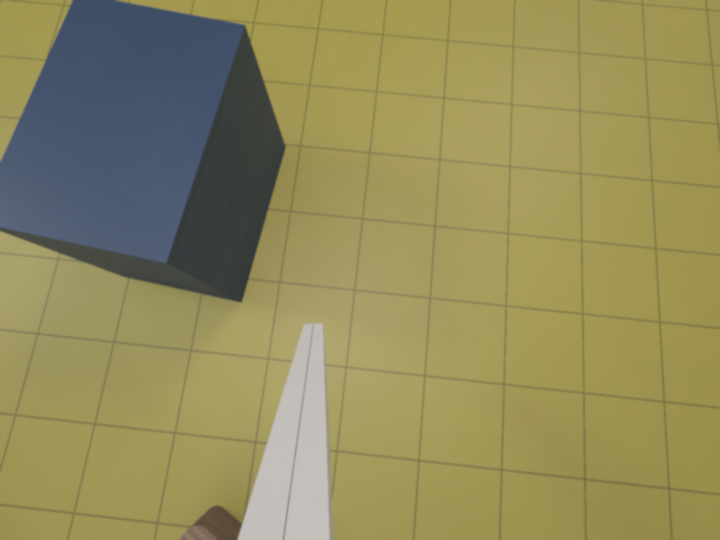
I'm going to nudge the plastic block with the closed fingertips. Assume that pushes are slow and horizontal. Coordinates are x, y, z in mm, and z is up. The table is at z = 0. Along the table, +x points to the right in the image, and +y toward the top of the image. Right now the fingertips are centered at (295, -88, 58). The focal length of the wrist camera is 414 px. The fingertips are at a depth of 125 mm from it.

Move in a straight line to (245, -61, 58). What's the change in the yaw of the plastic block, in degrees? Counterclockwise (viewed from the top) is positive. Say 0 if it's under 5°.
-15

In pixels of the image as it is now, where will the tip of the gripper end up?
(156, 248)

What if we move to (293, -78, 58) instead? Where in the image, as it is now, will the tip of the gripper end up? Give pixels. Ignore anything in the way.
(308, 300)

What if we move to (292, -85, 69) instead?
(299, 320)

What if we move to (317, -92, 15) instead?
(379, 351)
